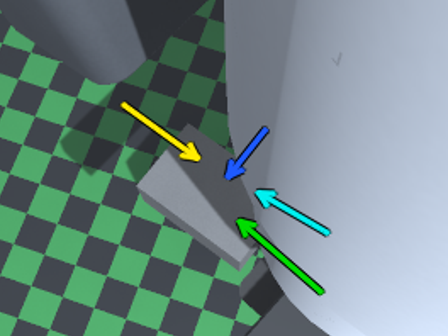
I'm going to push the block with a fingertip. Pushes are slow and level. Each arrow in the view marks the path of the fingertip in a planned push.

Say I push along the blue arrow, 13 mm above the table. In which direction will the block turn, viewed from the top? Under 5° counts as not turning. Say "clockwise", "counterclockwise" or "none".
none
